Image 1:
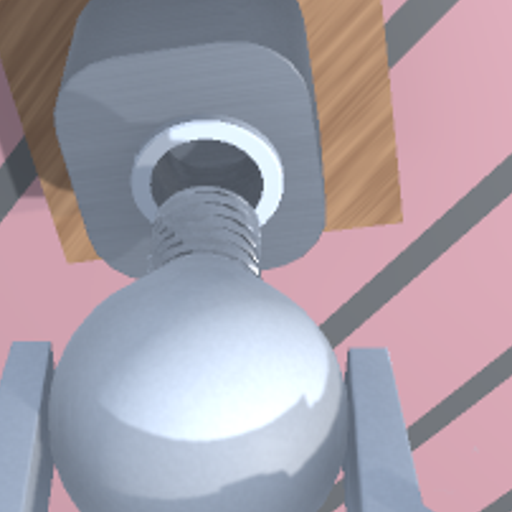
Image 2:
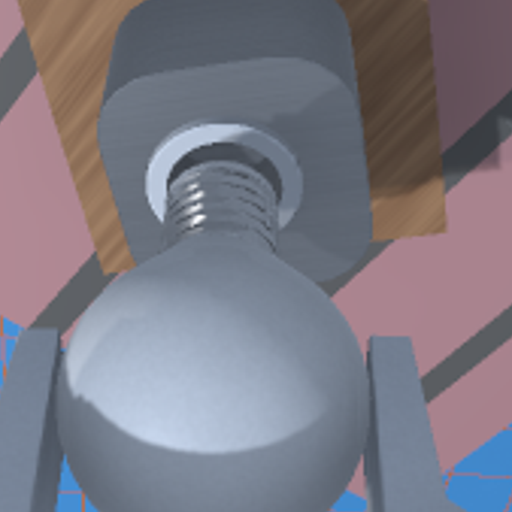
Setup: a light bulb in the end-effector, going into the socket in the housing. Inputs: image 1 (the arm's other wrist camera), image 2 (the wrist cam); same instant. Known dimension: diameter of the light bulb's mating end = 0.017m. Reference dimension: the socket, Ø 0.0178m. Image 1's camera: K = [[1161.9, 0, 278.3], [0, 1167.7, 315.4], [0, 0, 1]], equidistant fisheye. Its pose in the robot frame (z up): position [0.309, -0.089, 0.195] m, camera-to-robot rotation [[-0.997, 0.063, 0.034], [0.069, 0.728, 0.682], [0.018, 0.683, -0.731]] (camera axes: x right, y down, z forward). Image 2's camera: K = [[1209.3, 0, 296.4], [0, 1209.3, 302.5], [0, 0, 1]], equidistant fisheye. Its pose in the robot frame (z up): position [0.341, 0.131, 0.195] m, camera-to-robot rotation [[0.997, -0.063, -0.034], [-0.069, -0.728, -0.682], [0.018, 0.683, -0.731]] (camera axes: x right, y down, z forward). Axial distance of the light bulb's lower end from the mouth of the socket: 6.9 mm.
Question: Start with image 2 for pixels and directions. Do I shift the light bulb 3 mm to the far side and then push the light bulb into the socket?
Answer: Yes. It's already straight, so go ahead.
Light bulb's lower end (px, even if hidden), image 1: [206, 227]
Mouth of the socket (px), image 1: [206, 186]
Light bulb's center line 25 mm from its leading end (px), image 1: [201, 340]
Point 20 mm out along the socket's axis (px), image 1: [202, 269]
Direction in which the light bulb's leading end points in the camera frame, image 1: [-0.02, -0.68, 0.73]
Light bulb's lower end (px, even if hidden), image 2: [221, 203]
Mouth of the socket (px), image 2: [224, 189]
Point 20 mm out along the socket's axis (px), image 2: [220, 277]
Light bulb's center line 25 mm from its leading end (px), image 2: [216, 322]
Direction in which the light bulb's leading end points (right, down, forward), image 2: [-0.02, -0.69, 0.73]
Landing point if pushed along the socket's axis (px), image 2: [223, 175]
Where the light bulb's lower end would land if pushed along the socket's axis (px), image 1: [207, 199]

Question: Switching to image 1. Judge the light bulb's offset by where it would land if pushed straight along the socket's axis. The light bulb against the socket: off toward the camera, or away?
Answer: away

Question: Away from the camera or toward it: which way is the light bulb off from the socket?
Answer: away

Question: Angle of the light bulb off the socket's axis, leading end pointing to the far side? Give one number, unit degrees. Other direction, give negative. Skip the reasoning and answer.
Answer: 0
